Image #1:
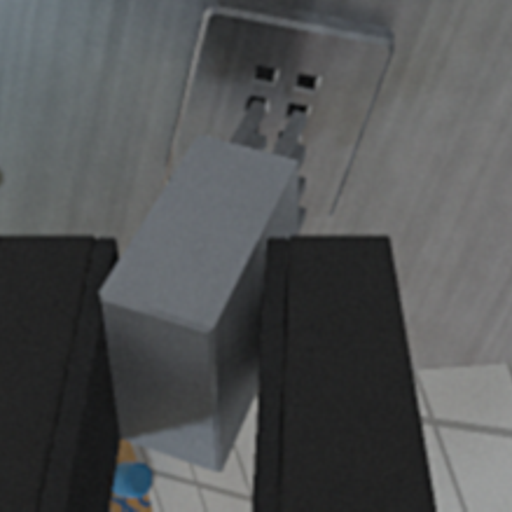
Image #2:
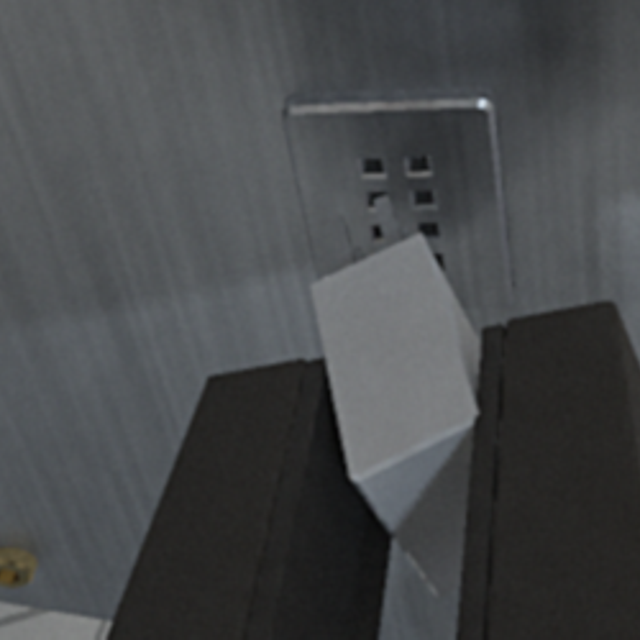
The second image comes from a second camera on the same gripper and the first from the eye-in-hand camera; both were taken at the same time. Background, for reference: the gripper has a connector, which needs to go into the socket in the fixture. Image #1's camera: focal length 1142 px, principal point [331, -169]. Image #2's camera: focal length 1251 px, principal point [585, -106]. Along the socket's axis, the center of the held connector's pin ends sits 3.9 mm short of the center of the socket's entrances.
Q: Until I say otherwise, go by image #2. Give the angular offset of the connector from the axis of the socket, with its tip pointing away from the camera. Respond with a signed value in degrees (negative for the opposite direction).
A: 5
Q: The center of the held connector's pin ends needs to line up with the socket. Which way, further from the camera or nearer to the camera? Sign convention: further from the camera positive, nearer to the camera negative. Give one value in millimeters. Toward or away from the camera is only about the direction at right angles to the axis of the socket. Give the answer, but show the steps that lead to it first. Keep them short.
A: Image #2: tip at [385, 256], socket at [402, 216]
Image #1: tip at [280, 160], socket at [272, 122]
Let g be the gap along the axis, d the offset away from image #2's camera, and s the offset to the right in image #2
s ≈ -0.9 mm
In image #2 it looks 3.0 mm out along the axis: 0.73 g + 0.68 d = 3.0
In image #1 it looks 2.9 mm out along the axis: 0.73 g - 0.63 d - 0.25 s = 2.9
Solving: g = 3.9 mm, d = 0.2 mm
Final answer: -0.2
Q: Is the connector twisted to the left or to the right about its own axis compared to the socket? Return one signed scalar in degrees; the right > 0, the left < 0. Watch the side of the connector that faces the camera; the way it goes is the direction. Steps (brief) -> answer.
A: Across its tip, its midline runs from [357, 270] to [413, 243]
Matched to the socket, that would run from [355, 265] to [415, 248]
So it's rolled about 14° to the left
Final answer: -14
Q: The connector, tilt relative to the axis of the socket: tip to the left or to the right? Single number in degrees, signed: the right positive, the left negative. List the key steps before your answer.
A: Tip at [385, 256]
20 mm back along its center line: [450, 487]
If it were straight, that would be at [346, 508]
The difference has a component of 99.6 px to the right
At about 16.21 px/mm, that's 99.6 / 16.21 = 6.1 mm
Its rear end leans asin(6.1 / 20) = 18° that way, so its tip points to the left
Final answer: -18
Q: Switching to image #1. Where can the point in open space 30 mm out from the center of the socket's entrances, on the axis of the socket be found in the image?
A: [244, 482]
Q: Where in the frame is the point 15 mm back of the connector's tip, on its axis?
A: [204, 305]
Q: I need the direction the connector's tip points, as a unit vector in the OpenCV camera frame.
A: [0.33, -0.45, 0.83]
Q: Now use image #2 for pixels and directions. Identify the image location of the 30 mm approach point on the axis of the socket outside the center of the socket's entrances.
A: [346, 607]
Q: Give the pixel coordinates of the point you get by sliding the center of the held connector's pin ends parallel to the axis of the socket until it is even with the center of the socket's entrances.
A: [391, 218]
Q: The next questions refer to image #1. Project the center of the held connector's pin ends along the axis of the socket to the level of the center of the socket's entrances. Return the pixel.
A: [283, 124]
